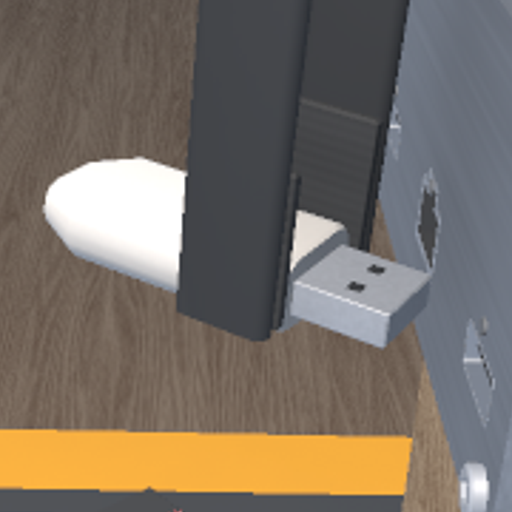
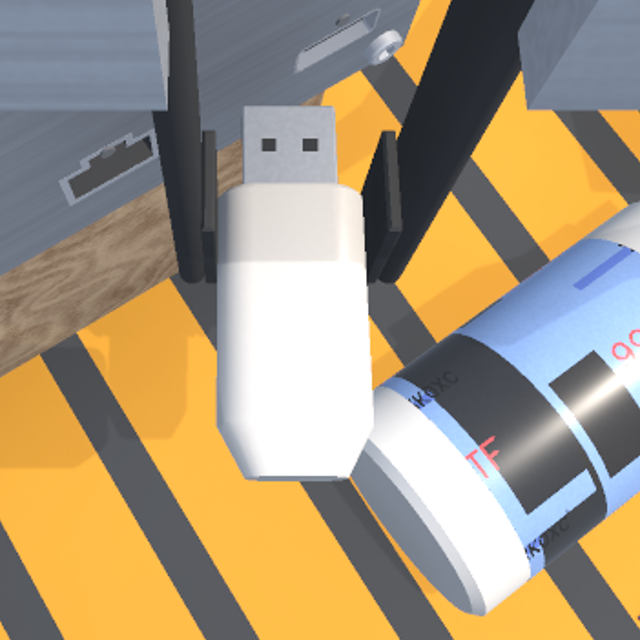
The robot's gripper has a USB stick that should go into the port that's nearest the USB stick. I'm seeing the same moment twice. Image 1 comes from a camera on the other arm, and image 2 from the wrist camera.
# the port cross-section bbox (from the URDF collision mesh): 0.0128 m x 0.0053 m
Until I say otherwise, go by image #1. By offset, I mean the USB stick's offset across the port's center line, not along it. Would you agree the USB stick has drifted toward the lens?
No

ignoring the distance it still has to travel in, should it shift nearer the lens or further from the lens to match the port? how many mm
nearer the lens, 10 mm

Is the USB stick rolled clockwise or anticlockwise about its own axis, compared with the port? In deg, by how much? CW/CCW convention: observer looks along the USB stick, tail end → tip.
0°

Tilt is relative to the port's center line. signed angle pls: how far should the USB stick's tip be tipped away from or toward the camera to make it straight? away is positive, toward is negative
+27°

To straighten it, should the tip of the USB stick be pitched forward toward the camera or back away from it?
The tip should be pitched back away from the camera.

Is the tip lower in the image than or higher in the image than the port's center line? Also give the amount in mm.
Higher, 6 mm
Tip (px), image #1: (409, 311)
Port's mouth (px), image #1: (477, 371)
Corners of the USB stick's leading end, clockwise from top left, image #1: (389, 315), (433, 274), (426, 308), (383, 350)
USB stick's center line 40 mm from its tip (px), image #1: (118, 208)
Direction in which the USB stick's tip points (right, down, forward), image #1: [0.85, 0.34, -0.40]
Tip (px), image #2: (287, 113)
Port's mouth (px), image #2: (336, 41)
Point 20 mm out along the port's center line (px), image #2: (422, 157)
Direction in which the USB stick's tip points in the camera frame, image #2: [0.00, -0.94, 0.33]
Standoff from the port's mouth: 6 mm
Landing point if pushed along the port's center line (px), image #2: (264, 80)
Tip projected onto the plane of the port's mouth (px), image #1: (459, 312)

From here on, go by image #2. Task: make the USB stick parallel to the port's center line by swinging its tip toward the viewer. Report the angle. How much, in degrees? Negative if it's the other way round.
+15

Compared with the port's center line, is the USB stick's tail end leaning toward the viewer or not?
Yes

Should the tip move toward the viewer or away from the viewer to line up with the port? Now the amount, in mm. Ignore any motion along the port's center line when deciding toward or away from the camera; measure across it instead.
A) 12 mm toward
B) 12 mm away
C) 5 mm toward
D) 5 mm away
D

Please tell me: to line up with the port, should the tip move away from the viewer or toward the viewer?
Away
